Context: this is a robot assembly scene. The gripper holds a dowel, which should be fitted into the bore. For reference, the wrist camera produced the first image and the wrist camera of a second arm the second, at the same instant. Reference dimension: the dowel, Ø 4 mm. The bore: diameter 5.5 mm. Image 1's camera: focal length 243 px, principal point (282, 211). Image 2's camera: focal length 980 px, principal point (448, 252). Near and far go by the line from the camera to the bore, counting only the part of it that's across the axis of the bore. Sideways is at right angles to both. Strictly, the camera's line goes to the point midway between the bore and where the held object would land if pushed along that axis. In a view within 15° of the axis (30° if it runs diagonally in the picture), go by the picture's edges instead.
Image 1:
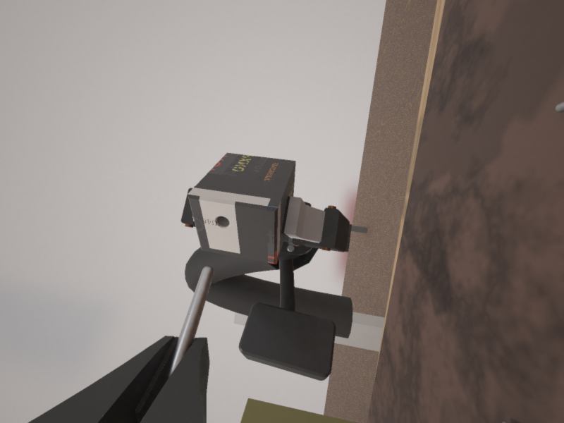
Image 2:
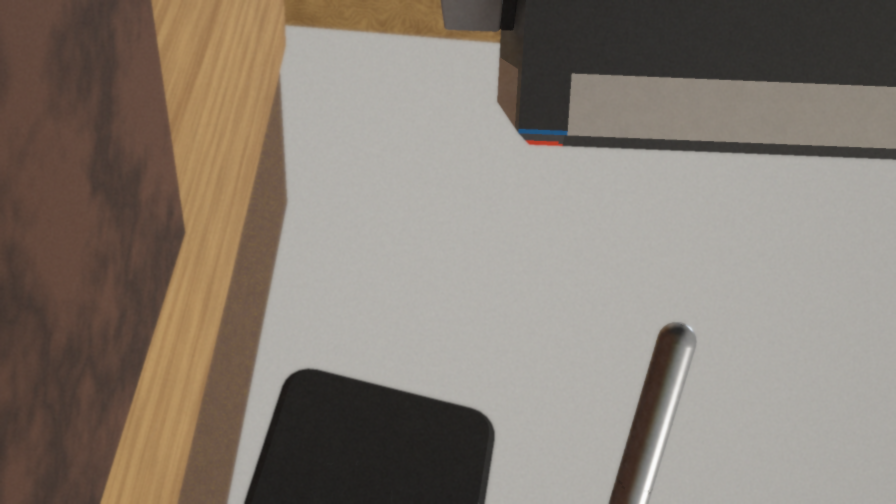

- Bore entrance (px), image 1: (222, 222)
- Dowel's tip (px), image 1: (209, 267)
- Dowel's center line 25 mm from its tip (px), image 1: (185, 342)
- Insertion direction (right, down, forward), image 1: [0.21, -0.59, 0.78]
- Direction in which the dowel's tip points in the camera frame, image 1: [0.02, -0.61, 0.79]
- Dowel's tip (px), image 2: (682, 323)
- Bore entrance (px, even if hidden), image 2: (721, 129)
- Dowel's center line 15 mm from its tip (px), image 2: (642, 456)
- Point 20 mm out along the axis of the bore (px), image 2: (701, 318)
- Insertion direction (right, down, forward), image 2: [0.04, -0.97, -0.23]
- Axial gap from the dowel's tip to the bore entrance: 19 mm
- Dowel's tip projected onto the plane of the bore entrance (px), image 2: (701, 132)
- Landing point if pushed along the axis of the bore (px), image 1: (230, 230)
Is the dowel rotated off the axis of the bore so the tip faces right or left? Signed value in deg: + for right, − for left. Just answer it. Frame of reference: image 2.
10
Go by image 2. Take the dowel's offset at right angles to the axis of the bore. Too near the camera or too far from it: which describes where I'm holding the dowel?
Too near the camera.
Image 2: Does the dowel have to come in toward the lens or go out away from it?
out
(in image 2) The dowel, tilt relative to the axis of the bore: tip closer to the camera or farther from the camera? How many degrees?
Farther, 3 deg
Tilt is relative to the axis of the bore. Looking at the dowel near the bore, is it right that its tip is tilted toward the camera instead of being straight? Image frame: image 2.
No
